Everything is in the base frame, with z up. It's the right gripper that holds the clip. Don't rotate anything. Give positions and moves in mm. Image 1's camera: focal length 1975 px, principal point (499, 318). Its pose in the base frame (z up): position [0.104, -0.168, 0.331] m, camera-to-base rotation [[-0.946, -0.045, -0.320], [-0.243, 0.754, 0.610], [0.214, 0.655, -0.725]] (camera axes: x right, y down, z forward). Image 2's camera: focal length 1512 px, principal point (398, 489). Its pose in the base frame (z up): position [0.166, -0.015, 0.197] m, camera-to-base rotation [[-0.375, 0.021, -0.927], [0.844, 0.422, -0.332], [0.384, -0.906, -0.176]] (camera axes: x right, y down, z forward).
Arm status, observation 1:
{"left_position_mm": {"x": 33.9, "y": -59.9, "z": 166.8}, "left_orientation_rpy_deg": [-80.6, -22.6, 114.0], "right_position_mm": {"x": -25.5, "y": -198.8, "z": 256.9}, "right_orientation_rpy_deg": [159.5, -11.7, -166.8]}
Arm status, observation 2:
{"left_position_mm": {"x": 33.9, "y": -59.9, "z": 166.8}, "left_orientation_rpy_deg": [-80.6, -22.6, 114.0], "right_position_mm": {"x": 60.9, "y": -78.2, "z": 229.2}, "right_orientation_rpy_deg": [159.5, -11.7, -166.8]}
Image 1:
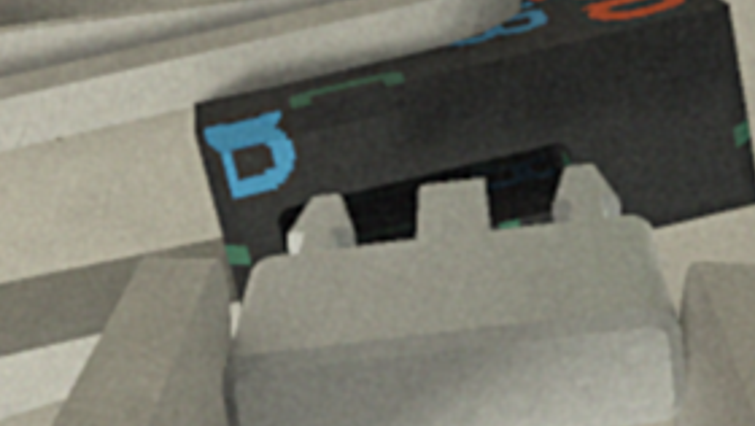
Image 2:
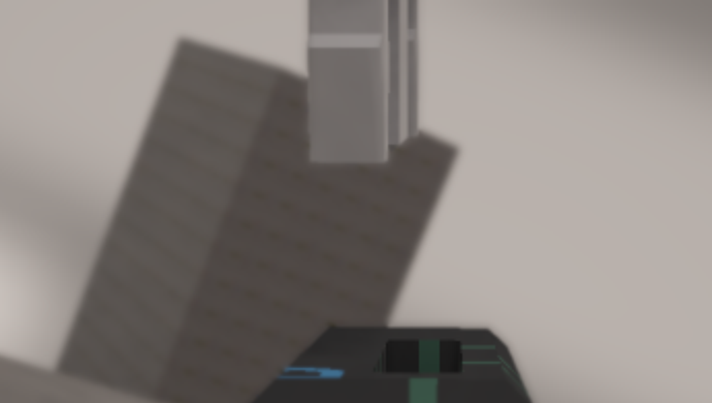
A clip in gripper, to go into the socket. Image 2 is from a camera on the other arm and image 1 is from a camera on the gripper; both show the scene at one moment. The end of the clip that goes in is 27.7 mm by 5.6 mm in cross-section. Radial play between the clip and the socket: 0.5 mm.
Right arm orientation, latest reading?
[159.5, -11.7, -166.8]
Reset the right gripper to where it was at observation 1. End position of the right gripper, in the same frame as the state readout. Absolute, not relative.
{"x": -25.5, "y": -198.8, "z": 256.9}
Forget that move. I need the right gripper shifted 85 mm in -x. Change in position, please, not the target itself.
{"x": -85.0, "y": 0.0, "z": 0.0}
